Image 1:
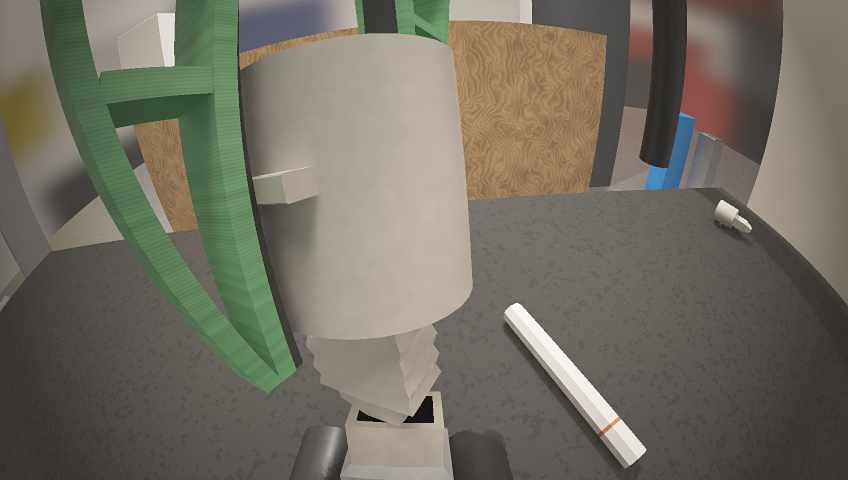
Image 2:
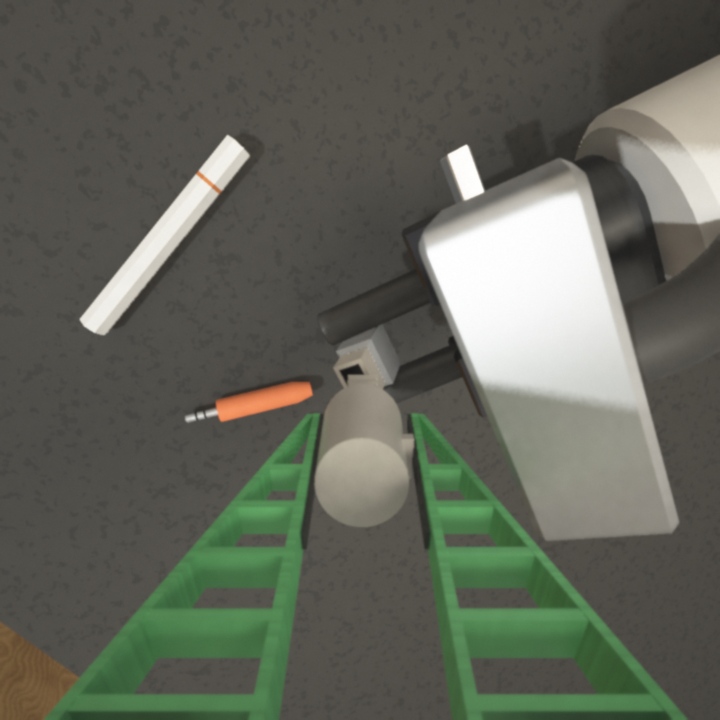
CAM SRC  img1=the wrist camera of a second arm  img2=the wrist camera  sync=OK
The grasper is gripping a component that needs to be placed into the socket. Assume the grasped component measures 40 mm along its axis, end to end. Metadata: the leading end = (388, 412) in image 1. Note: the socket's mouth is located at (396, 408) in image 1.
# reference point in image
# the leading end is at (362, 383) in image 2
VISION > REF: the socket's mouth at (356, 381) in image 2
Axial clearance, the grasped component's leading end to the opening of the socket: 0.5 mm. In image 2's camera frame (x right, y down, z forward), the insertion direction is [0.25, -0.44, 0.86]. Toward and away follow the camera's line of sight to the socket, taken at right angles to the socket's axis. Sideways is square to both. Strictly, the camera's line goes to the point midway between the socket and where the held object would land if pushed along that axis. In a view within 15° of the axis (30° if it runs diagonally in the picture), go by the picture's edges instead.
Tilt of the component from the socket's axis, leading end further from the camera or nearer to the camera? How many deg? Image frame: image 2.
6° further
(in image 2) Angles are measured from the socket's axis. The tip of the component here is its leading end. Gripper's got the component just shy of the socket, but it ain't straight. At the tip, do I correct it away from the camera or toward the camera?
Toward
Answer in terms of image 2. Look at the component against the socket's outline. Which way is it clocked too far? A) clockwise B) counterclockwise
A
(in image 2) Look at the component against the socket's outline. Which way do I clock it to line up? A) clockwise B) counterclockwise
B
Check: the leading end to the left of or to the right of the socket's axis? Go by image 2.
right
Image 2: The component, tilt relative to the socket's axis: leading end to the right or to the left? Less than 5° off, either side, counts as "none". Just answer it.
left
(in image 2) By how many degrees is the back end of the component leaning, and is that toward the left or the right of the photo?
13°, toward the right.
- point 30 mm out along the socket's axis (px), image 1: (392, 183)
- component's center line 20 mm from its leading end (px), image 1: (356, 280)
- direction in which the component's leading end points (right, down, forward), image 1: [0.11, 0.95, 0.29]
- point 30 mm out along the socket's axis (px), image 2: (320, 447)
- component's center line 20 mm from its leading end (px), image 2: (362, 426)
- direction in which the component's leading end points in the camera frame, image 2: [0.00, -0.46, 0.89]
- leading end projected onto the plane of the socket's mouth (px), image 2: (363, 382)
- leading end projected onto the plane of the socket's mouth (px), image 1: (388, 415)
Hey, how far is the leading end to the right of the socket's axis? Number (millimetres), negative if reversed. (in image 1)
-1.1
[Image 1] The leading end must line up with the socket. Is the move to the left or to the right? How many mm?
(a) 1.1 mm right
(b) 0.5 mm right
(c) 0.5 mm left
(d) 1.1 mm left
a
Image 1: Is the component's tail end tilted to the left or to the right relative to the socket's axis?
left
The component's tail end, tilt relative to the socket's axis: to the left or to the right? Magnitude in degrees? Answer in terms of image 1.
8° left
